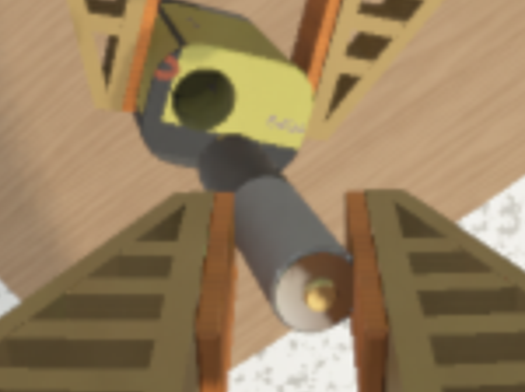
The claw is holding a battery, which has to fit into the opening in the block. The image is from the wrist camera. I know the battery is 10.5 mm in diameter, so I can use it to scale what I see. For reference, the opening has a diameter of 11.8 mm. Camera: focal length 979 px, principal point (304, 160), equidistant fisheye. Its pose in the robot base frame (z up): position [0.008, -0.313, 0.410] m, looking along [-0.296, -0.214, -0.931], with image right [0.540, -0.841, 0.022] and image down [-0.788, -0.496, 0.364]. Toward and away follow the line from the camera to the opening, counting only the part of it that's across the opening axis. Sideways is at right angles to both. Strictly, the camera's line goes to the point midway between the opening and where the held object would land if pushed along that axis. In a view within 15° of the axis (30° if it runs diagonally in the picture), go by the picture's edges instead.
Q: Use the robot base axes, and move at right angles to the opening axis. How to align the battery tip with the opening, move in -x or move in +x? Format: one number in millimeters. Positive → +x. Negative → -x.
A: 1.2

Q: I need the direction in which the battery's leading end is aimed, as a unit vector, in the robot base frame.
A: [-0.18, 0.19, -0.96]

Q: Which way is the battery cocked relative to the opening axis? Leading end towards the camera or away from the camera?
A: Away

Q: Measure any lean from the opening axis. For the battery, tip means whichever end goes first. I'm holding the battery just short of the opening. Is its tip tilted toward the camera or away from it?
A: Away from the camera.

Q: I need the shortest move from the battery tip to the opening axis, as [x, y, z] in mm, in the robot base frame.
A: [1.2, -1.3, -0.5]
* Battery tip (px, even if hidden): (231, 165)
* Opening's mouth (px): (203, 99)
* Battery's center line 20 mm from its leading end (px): (264, 213)
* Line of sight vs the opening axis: 22°
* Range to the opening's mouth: 17.3 cm
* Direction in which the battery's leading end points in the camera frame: [-0.28, -0.31, 0.91]
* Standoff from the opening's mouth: 29.3 mm
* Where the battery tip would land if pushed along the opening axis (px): (193, 102)
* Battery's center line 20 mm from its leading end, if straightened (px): (265, 224)
